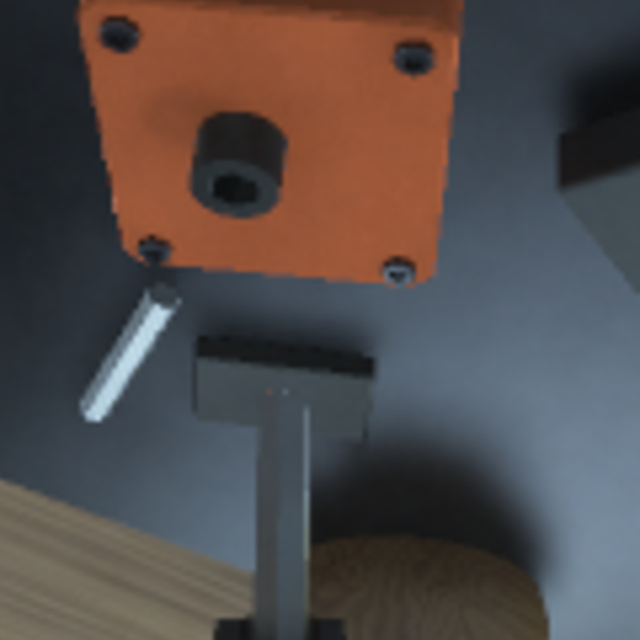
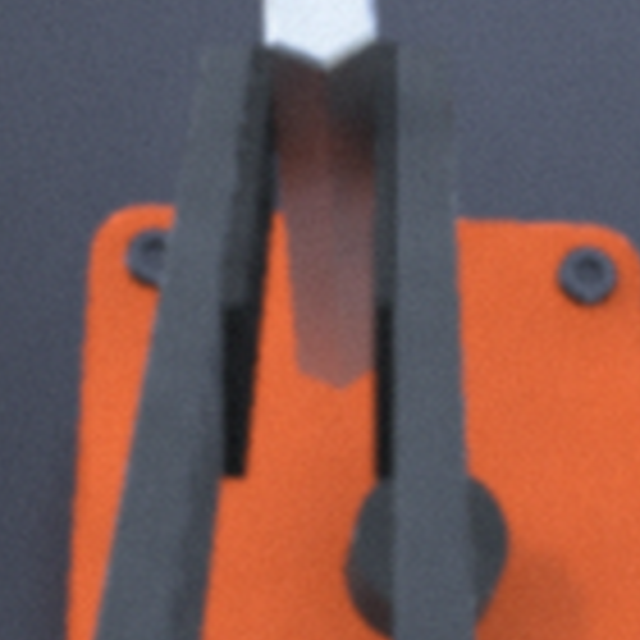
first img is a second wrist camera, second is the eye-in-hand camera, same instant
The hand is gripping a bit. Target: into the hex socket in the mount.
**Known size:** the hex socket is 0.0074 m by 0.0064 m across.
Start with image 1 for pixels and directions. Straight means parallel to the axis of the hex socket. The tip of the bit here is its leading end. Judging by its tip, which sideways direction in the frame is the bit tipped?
Left
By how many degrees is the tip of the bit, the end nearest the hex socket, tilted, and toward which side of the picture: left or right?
6° to the left
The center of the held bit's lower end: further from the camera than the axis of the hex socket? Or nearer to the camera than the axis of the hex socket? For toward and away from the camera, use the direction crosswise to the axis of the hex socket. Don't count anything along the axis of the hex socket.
Further
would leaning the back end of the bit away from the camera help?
yes
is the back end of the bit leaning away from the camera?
no
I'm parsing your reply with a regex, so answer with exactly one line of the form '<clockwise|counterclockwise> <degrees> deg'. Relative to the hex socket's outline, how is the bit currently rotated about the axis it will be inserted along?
counterclockwise 6 deg
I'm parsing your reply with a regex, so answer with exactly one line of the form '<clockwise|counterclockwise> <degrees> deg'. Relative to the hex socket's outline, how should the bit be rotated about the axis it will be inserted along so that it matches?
clockwise 6 deg
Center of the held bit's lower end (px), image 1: x=283, y=401
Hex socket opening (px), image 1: x=234, y=190
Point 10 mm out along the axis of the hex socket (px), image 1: x=224, y=250
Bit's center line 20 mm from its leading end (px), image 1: x=281, y=540
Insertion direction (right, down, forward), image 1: [0.11, -0.89, 0.45]
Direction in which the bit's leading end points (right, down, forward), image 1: [0.00, -0.87, 0.50]
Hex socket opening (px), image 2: x=432, y=537
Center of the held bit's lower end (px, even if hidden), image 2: x=337, y=346
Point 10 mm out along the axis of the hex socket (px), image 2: x=446, y=492
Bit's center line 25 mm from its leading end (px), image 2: x=330, y=209
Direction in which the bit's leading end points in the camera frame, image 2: [0.00, 0.51, 0.86]
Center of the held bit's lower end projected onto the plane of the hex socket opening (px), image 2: x=303, y=497
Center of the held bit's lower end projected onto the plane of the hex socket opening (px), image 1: x=309, y=209
